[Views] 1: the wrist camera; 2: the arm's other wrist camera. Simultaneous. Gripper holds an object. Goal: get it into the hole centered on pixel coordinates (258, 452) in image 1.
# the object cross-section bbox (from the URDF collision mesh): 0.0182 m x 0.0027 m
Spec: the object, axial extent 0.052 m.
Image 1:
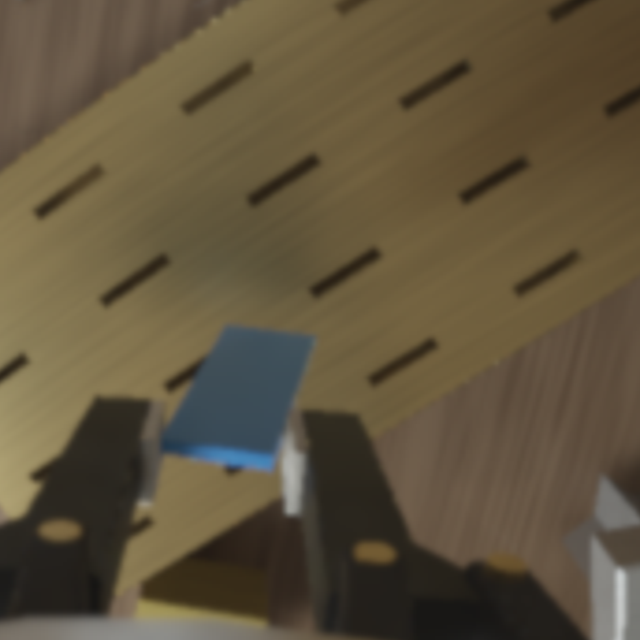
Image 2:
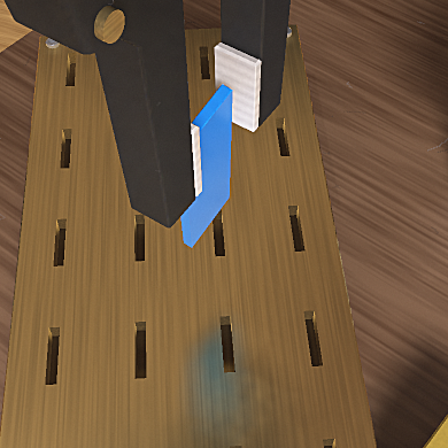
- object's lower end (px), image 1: (270, 335)
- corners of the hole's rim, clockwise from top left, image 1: (222, 467), (287, 426), (294, 437), (229, 477)
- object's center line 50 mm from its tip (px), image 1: (217, 449)
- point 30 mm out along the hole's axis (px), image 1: (261, 500)
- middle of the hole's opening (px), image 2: (313, 337)
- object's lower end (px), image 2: (206, 220)
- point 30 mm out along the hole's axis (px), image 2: (323, 281)
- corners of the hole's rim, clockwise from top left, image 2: (303, 311), (314, 310), (323, 365), (311, 366)
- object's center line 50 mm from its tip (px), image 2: (203, 121)
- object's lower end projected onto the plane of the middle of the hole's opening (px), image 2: (209, 283)
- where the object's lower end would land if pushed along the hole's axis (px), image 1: (265, 304)

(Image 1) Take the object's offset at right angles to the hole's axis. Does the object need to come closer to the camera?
No.

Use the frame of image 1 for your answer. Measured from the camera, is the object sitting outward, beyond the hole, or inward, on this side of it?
Inward

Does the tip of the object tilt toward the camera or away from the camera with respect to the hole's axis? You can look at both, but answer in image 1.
toward

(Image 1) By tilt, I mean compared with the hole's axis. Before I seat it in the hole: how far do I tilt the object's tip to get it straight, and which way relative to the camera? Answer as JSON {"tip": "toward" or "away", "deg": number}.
{"tip": "away", "deg": 6.6}

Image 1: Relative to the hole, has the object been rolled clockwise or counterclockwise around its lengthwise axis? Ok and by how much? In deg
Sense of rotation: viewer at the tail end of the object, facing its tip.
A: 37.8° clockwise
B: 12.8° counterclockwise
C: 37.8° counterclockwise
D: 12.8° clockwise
A

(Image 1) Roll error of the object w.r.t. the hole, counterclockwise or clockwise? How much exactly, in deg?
clockwise, 37.8°

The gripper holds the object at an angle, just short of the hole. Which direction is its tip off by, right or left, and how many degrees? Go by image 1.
Right, 12.3 degrees

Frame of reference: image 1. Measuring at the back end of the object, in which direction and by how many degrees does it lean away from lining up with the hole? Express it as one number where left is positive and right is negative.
+12.3°

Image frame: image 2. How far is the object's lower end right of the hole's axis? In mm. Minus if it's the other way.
-32.1

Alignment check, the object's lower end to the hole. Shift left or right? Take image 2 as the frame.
right
